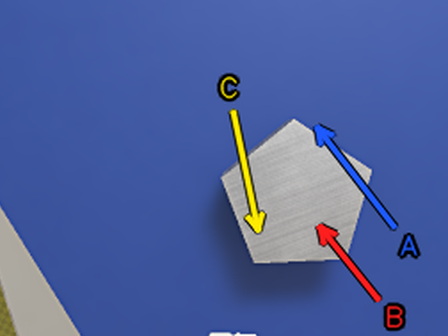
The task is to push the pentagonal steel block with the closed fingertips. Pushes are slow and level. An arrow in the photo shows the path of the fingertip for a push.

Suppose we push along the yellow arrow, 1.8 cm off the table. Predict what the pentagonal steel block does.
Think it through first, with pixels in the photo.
The push goes from [233, 112] to [257, 229].
In the photo, it goes mostly down.
The center of mass is at [293, 194].
The push's line passes left of the center of mass.
Pushing down, left of the center of mass, turns it counterclockwise.
Answer: It slides, and turns counterclockwise by about 50° (seen from above).
